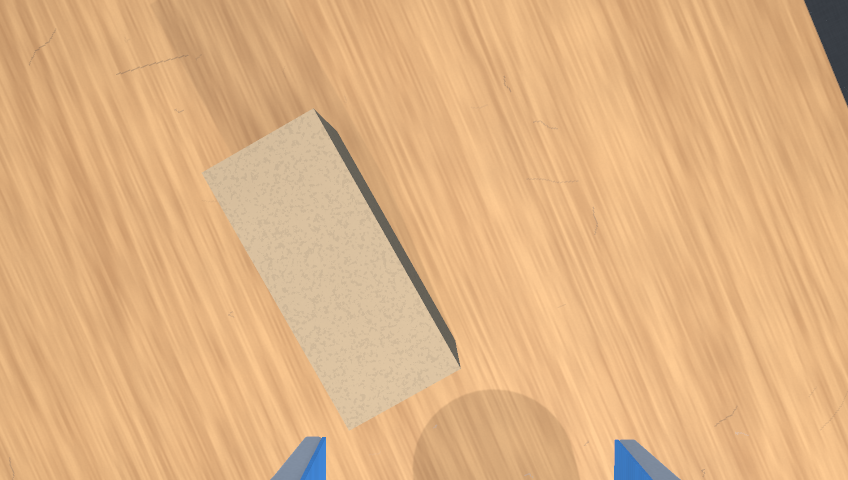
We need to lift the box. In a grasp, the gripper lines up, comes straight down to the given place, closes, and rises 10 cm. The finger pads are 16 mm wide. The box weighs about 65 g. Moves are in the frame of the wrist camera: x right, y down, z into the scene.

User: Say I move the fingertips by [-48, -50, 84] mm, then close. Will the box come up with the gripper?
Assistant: Yes.

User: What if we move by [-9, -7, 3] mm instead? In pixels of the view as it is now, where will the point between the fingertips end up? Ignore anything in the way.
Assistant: [434, 435]

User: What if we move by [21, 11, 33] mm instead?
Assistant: [524, 457]

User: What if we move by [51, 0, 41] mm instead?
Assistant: [607, 414]

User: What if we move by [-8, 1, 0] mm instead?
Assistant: [437, 469]
